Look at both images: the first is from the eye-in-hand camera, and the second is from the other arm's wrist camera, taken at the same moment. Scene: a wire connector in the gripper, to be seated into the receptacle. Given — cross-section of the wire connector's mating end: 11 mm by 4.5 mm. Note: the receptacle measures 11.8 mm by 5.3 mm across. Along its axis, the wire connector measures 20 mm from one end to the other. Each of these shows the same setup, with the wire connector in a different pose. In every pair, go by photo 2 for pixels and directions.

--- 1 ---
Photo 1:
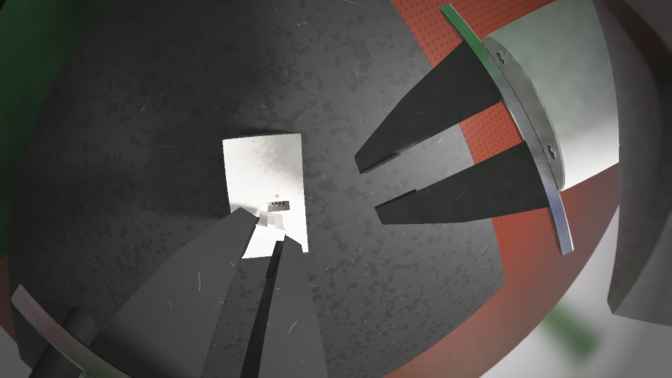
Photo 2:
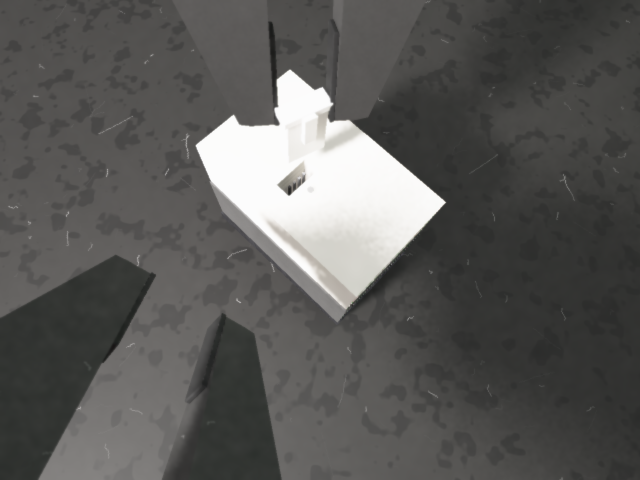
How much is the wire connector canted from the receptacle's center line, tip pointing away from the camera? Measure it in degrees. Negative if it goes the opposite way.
0
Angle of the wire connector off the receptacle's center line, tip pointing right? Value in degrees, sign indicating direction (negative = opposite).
0
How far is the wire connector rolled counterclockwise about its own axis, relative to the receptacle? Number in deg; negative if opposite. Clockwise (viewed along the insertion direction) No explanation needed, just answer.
-17
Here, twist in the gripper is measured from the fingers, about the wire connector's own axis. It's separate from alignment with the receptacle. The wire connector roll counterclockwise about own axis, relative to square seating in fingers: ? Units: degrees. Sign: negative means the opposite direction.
+22
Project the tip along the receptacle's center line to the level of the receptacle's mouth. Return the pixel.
(301, 164)
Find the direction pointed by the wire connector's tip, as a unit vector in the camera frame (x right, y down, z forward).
[-0.06, 0.30, 0.95]

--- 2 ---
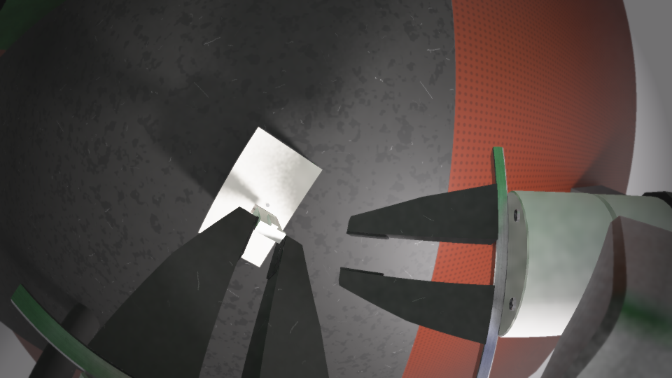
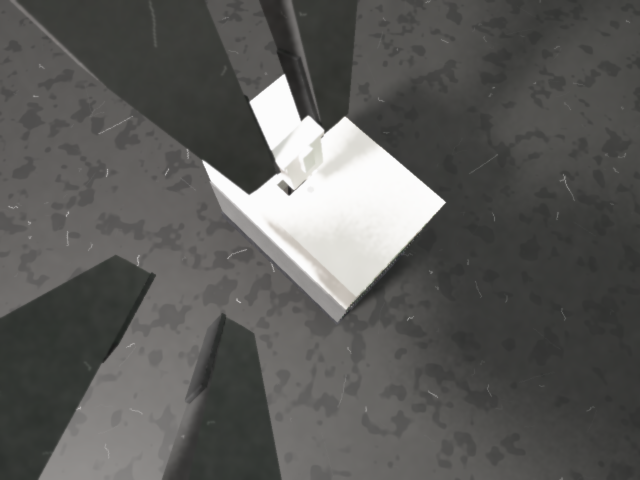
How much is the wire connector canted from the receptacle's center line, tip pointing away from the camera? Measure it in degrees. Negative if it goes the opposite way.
+8
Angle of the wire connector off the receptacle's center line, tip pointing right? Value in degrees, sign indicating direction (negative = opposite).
+6
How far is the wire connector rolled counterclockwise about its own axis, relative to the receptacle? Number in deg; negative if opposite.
-2
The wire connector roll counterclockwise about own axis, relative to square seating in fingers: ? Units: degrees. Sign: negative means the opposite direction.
0
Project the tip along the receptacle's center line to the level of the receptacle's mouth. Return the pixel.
(302, 184)
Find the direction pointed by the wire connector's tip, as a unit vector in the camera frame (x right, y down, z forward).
[0.05, 0.17, 0.98]

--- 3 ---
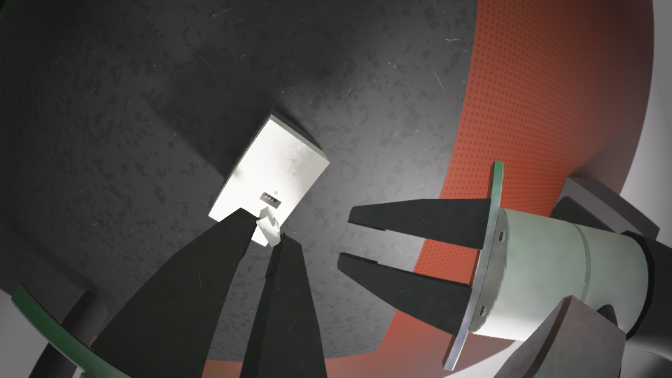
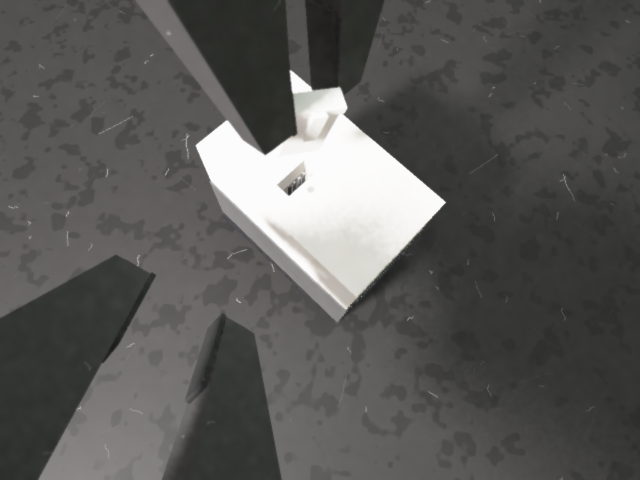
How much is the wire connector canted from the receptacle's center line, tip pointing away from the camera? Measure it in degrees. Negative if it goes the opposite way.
+1
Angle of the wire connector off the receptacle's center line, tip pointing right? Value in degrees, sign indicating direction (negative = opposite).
-12
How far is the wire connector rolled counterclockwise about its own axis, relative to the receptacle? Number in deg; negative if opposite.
-28
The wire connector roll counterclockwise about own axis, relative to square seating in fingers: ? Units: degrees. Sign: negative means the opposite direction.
-28
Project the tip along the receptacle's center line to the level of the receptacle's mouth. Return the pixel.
(295, 177)
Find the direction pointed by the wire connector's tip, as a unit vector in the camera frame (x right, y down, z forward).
[-0.27, 0.27, 0.93]

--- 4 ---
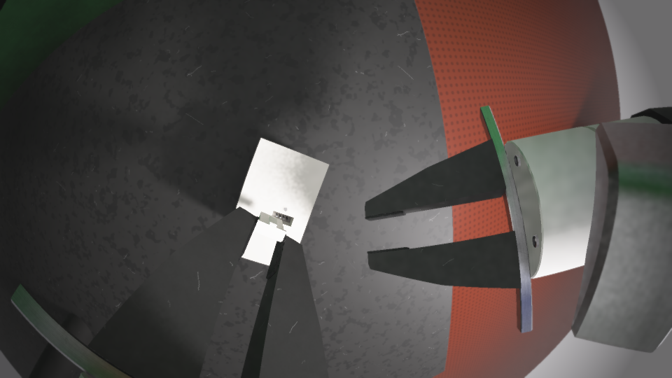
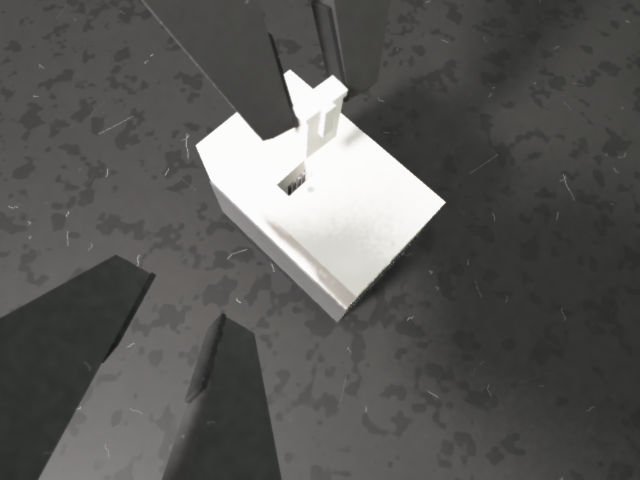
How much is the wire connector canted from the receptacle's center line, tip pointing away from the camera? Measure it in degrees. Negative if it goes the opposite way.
0
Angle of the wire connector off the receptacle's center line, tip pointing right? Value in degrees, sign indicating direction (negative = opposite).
0
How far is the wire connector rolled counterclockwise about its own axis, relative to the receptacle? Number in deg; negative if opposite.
-4
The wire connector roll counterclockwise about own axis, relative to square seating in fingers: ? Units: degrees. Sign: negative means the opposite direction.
+10
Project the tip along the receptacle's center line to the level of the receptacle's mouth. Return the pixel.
(313, 162)
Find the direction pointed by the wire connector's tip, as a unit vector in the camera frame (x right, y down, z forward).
[-0.06, 0.30, 0.95]

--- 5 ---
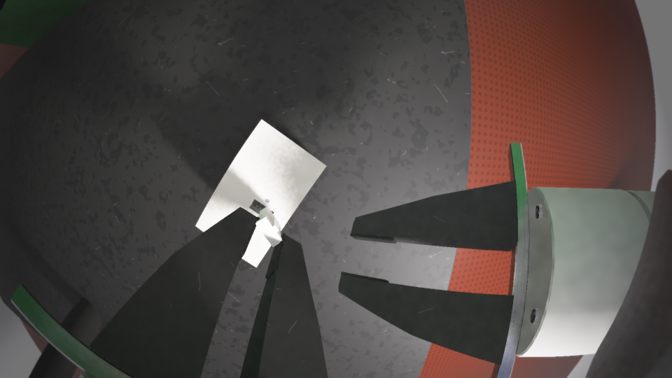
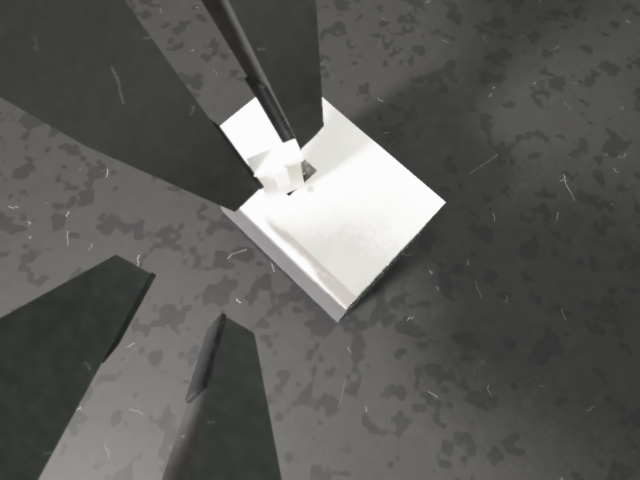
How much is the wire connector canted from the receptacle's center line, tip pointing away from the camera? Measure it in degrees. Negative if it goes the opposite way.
+4
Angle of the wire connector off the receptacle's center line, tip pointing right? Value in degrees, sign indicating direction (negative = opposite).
+5
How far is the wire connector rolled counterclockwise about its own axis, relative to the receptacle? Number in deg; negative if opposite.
-23
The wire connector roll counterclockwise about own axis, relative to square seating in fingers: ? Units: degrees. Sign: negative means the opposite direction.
-23
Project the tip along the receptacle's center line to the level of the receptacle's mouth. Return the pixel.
(283, 189)
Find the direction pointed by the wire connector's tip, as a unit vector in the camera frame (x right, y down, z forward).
[0.02, 0.23, 0.97]

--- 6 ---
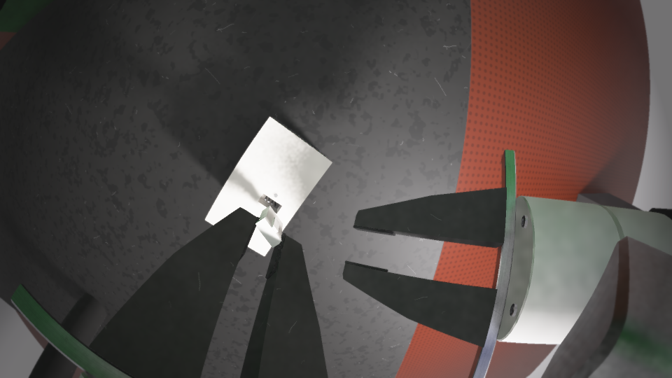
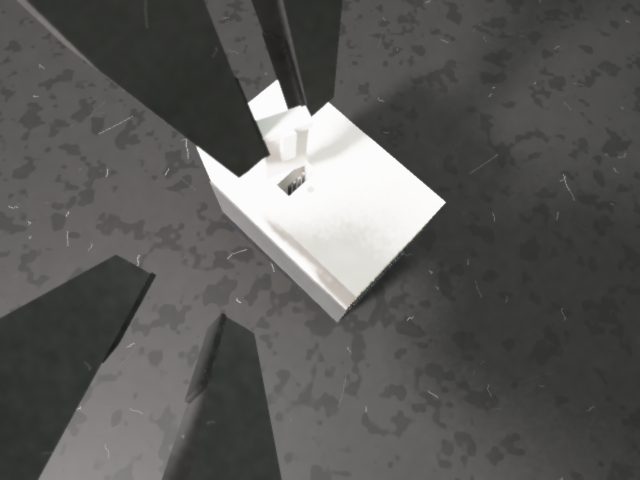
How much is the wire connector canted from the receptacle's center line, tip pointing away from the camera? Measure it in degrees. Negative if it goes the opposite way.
-2
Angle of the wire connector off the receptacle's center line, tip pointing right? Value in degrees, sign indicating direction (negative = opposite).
-2
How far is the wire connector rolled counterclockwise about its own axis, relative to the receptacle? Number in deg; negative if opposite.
-22
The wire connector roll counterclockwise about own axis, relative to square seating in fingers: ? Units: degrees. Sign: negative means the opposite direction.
-22
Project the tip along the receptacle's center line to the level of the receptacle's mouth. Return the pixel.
(283, 181)
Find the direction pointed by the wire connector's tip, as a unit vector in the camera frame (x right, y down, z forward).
[-0.09, 0.34, 0.94]
